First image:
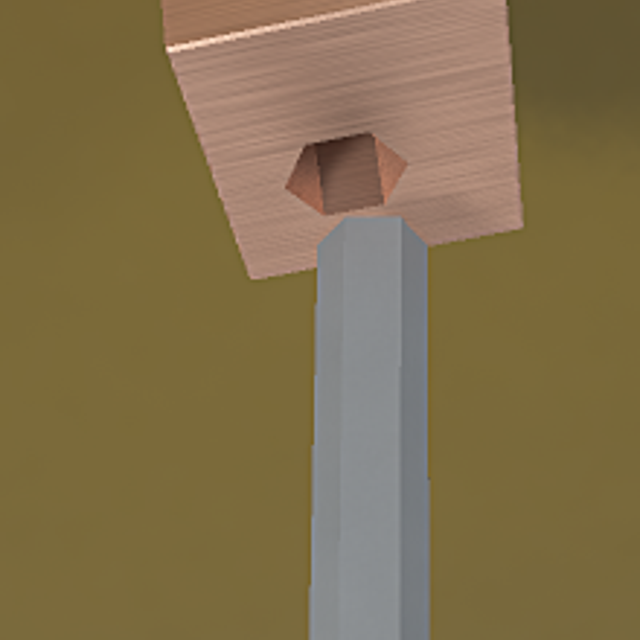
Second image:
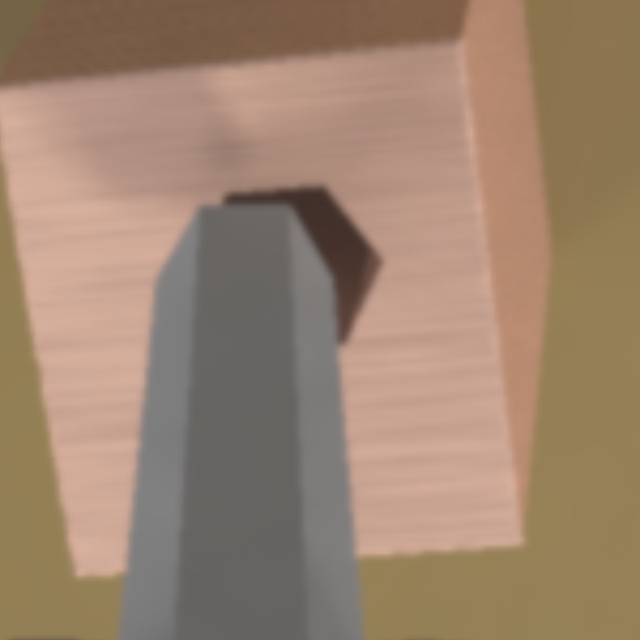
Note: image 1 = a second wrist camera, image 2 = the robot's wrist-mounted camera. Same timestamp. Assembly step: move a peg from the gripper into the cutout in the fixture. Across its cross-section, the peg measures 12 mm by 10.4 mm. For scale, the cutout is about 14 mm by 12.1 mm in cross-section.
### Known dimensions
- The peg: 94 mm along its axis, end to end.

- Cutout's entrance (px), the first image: (346, 175)
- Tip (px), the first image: (372, 245)
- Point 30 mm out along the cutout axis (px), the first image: (378, 409)
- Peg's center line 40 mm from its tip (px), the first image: (369, 587)
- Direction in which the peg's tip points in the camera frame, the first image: [0.01, -0.96, 0.29]
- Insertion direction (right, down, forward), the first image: [-0.11, -0.92, 0.37]
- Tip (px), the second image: (244, 278)
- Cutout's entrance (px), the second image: (286, 269)
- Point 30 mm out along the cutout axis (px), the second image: (230, 442)
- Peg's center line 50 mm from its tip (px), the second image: (241, 553)
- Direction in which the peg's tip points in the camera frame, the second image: [0.02, -0.28, 0.96]
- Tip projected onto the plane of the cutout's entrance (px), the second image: (258, 238)
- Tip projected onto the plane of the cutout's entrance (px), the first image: (364, 187)
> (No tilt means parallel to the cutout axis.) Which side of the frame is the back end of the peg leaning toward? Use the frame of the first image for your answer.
Left
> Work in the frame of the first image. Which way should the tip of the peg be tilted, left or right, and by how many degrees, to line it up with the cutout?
Left, 7 degrees
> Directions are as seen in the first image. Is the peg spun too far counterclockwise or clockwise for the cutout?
Clockwise
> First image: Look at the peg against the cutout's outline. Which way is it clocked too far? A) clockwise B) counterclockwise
A
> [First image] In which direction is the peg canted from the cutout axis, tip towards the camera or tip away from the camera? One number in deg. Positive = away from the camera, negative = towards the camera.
-4
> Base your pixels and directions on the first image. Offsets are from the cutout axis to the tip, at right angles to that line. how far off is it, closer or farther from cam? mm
farther, 2.4 mm
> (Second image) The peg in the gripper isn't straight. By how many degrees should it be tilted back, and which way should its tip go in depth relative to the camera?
6°, tip toward the camera
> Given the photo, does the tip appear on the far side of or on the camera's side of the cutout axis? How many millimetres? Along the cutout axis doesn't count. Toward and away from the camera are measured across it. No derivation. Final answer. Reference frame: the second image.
Camera's side, 1.5 mm
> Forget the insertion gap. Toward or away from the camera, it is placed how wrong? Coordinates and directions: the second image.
Too much toward the camera
